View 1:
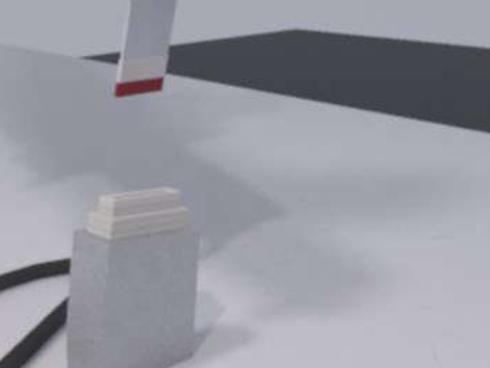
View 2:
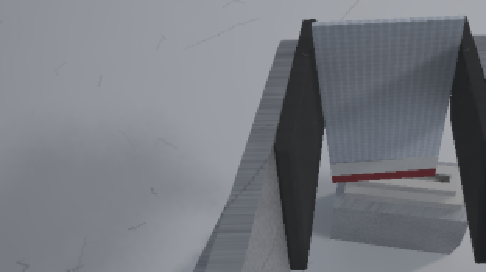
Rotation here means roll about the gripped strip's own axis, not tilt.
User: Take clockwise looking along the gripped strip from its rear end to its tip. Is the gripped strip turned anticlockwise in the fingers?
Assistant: Yes

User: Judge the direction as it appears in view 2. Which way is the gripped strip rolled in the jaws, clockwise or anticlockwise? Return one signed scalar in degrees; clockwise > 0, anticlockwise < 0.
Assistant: -3.0

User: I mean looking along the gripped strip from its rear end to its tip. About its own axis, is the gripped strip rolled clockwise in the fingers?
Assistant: No
